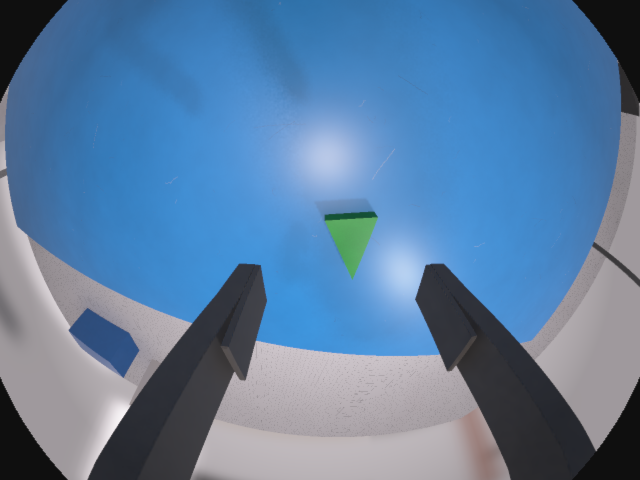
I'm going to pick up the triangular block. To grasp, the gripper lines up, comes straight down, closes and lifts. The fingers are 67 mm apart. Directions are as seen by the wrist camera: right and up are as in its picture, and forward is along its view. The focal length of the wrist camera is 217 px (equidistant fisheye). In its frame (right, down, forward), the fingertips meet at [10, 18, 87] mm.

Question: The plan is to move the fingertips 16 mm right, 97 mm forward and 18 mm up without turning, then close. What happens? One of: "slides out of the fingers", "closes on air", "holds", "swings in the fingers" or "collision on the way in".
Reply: holds

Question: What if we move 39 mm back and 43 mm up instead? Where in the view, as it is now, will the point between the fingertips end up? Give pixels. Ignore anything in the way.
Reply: [362, 139]

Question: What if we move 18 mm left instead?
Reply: [300, 285]

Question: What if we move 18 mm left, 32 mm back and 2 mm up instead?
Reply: [291, 303]

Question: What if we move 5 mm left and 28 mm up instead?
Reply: [333, 215]
